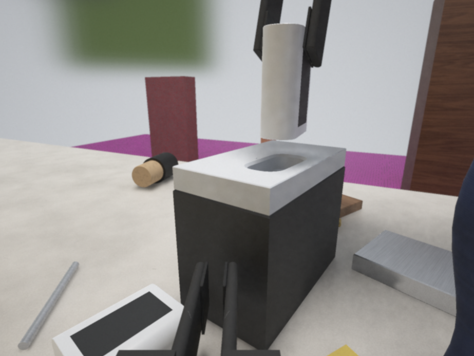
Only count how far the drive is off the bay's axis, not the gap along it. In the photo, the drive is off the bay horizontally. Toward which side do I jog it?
The left side
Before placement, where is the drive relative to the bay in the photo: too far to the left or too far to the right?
It's too far to the right.
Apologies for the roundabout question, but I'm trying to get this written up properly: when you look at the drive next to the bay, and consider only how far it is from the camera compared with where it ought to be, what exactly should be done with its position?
Move it closer to the camera
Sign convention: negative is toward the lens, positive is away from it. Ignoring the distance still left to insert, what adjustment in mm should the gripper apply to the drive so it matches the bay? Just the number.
-5
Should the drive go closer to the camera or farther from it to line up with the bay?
Closer
